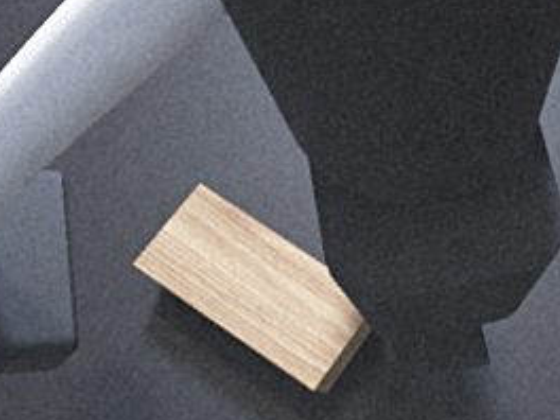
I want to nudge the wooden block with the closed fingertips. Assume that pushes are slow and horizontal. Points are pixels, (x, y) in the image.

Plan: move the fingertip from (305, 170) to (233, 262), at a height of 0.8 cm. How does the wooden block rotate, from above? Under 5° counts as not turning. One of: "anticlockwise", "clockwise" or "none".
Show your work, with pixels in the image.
In the image, it goes mostly down.
The center of mass is at (264, 289).
The push's line passes left of the center of mass.
Pushing down, left of the center of mass, turns it counterclockwise.
Answer: anticlockwise
